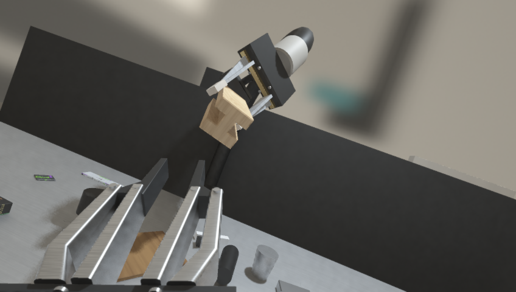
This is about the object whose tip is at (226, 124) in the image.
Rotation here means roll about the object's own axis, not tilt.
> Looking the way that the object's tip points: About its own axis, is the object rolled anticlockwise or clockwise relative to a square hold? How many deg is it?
clockwise, 21°
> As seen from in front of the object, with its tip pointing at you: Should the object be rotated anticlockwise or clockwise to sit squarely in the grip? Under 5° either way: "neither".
clockwise
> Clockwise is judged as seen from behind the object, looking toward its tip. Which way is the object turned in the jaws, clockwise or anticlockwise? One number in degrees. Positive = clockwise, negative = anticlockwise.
21
